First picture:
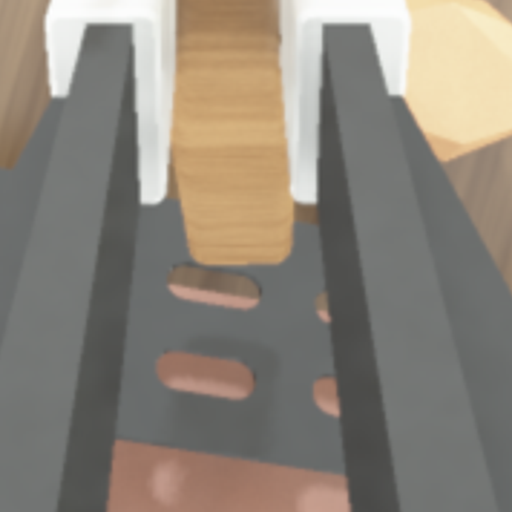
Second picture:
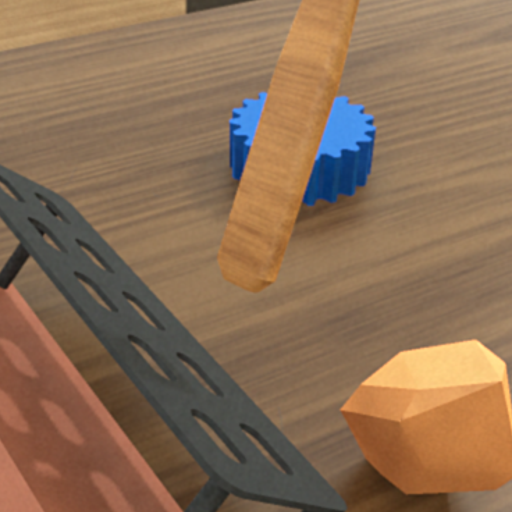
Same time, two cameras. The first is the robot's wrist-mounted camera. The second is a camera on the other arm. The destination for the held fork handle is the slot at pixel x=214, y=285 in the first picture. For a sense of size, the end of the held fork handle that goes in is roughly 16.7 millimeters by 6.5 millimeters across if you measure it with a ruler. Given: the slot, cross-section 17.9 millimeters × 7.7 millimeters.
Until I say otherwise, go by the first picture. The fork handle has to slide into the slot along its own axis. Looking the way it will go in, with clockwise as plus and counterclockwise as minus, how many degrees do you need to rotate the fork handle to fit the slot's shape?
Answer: +5.7°
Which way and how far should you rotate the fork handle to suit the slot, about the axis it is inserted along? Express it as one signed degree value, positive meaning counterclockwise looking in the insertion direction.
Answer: -5.7°
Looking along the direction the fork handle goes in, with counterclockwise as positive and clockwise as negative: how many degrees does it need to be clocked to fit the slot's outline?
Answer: -5.7°
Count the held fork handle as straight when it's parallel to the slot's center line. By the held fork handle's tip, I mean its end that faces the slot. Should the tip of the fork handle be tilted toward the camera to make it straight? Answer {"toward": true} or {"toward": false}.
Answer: {"toward": true}
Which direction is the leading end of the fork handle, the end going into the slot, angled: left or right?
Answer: right
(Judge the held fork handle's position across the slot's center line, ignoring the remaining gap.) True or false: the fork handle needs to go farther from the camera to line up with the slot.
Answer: True
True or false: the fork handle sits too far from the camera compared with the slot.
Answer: False
